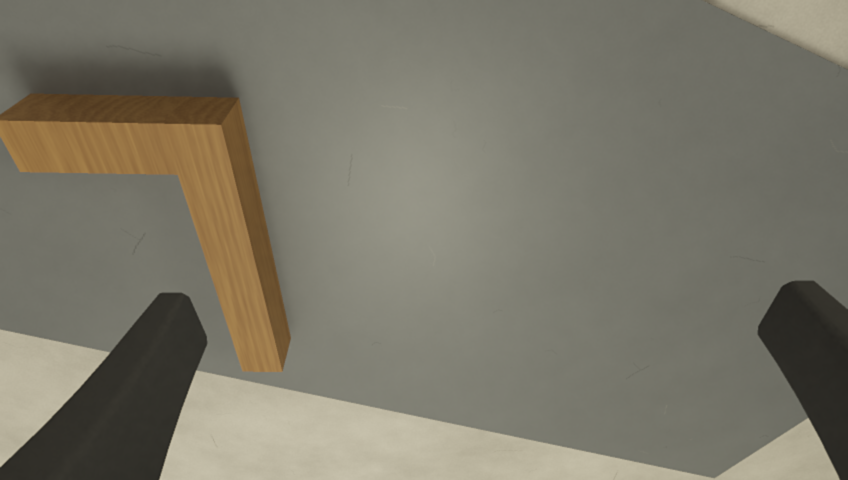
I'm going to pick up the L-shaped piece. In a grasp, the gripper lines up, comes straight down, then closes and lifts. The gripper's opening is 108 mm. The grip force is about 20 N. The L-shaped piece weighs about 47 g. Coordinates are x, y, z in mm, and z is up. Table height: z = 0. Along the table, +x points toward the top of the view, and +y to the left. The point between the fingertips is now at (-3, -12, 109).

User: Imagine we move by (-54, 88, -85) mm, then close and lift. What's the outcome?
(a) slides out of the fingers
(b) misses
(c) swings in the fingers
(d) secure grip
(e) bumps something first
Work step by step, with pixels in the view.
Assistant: Open fingertips: (84, 248) and (362, 243)
Their height above the table: 24 mm
Way in: clear.
Between the pads: nothing. They close 3 mm short of it.
Answer: b
